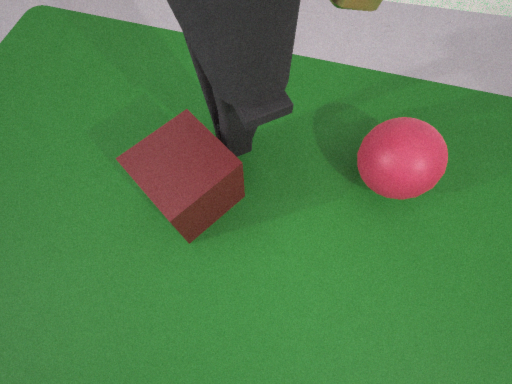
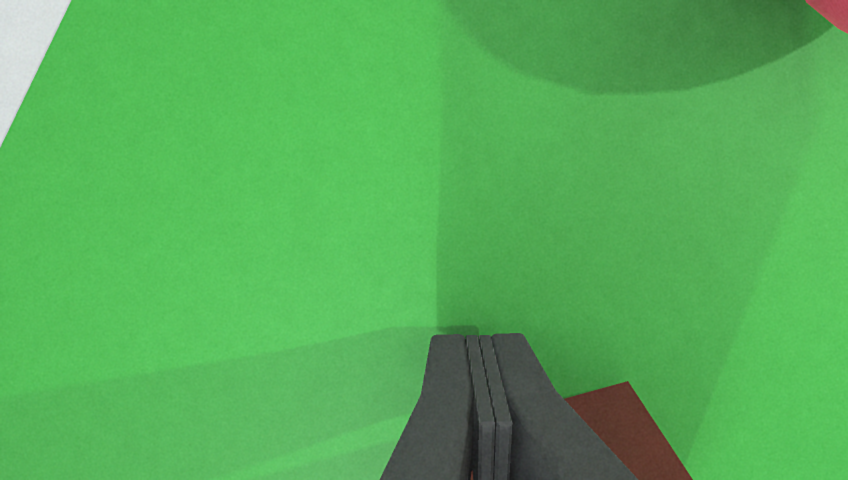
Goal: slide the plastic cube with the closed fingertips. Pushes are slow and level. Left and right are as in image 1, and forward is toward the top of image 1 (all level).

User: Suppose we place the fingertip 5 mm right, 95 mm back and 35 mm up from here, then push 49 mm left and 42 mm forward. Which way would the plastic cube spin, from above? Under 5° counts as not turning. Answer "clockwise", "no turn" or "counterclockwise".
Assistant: clockwise
